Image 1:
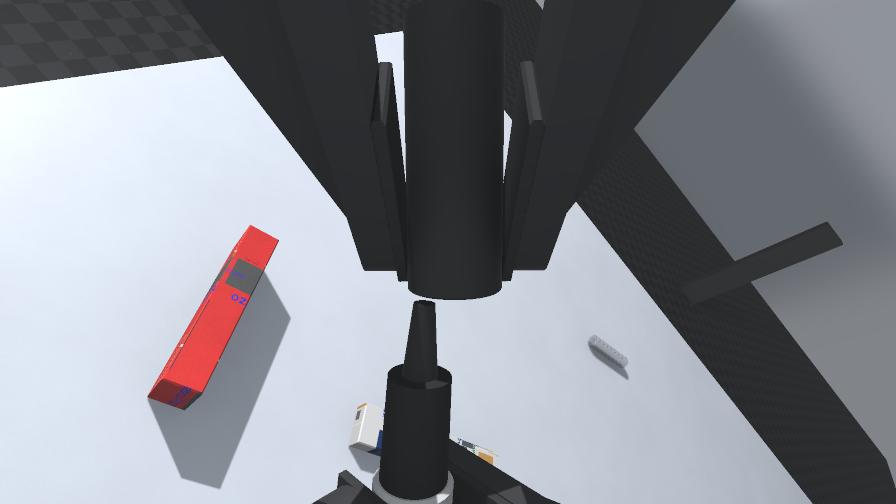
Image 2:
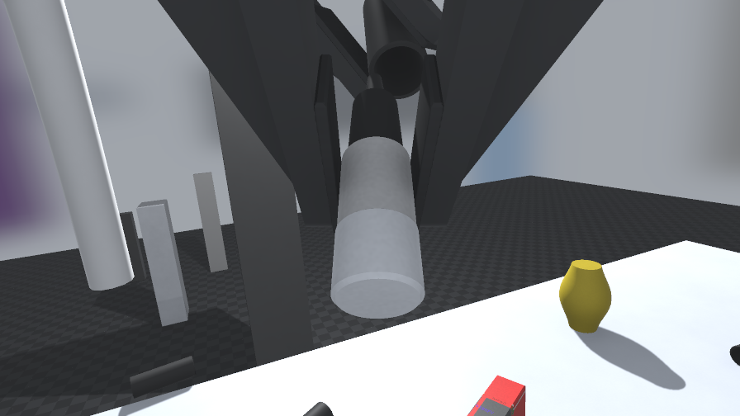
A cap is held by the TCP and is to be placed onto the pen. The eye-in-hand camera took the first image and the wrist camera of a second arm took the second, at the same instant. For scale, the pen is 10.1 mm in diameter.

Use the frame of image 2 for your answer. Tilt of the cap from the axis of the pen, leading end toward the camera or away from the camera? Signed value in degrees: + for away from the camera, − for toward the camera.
-3
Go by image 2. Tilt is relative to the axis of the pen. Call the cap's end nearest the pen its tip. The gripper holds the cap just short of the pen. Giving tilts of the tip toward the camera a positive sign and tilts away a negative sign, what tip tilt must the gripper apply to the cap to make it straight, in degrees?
-3°
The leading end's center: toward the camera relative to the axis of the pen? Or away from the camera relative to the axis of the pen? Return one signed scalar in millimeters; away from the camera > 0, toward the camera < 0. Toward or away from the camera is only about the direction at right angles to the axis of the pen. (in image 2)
-0.5
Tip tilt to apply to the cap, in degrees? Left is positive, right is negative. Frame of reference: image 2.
+3°
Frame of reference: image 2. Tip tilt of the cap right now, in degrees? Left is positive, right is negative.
-3°
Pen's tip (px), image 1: (424, 302)
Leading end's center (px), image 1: (454, 288)
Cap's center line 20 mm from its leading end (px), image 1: (454, 148)
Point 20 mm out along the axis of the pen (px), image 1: (433, 155)
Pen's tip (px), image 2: (374, 79)
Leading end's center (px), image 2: (399, 72)
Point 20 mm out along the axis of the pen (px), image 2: (373, 36)
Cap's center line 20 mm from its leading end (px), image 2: (391, 34)
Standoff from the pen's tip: 1.4 mm
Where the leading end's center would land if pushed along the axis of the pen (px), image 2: (399, 75)
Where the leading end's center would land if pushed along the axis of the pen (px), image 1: (454, 298)
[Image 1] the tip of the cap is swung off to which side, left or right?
right
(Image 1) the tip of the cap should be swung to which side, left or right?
left
